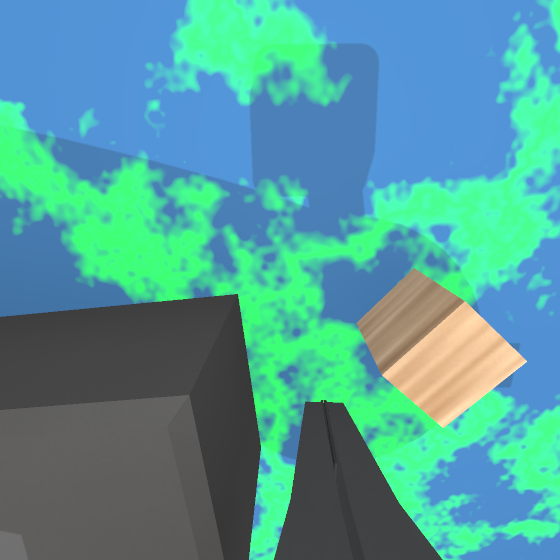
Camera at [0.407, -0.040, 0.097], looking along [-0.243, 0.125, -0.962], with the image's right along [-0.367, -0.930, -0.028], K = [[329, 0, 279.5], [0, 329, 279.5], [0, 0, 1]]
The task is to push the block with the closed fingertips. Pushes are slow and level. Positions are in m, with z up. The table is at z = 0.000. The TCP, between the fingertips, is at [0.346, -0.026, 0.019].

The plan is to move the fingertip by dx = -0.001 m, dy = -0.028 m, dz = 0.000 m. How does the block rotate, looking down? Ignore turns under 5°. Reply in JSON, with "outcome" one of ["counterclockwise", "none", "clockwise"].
{"outcome": "counterclockwise"}
